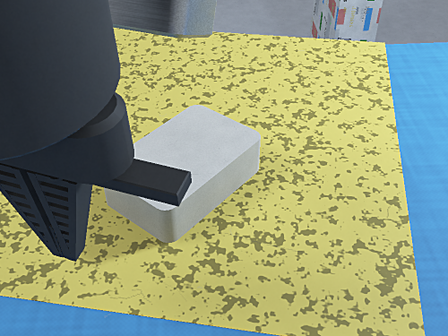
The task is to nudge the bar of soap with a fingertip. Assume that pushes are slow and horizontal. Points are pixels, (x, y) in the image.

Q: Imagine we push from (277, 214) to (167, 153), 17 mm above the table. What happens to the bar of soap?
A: It slides along with almost no turn.
